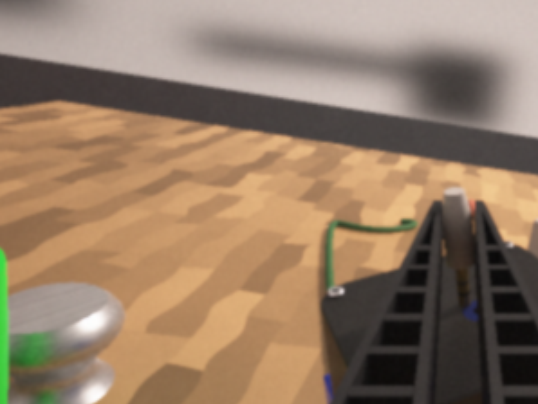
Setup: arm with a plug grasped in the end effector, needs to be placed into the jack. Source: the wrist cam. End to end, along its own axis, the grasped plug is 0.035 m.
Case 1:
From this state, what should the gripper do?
Swing the plug's tail end 4.4 degrees right, pivoting on its tip. Shift the plug 4.2 mm right and 2.0 mm toward the camera. Then slide it straight in.
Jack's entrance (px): (480, 310)
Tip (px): (465, 305)
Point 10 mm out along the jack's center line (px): (480, 279)
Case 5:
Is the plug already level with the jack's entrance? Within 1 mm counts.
Yes
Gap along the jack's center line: 0.2 mm
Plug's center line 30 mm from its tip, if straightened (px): (464, 207)
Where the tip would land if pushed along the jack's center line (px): (465, 306)
